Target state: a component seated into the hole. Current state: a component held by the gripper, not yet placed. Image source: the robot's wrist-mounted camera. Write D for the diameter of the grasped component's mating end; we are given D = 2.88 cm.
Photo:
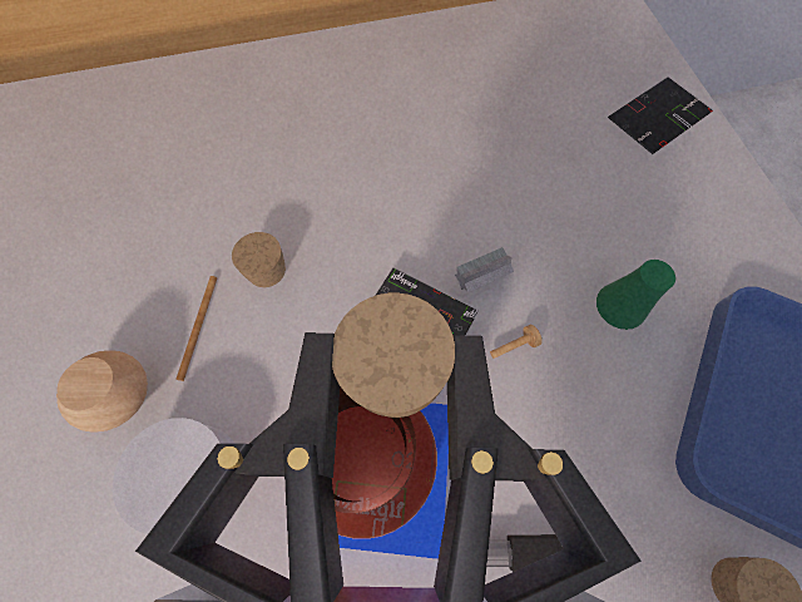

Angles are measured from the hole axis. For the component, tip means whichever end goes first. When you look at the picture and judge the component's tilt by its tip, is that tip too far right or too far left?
The tip is too far right.
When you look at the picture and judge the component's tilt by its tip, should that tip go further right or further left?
The tip should go further left.
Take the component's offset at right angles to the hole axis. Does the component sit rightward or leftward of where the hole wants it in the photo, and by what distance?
Rightward, 11.9 mm
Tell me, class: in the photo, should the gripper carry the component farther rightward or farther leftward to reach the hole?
It should carry it farther leftward.
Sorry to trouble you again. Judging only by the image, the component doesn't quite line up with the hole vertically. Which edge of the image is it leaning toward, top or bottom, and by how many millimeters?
Top, 19.9 mm
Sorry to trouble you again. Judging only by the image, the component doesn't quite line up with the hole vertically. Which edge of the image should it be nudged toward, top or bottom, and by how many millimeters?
Bottom, 19.9 mm
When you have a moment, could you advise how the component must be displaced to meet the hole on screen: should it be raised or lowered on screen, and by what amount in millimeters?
Lowered, 19.9 mm
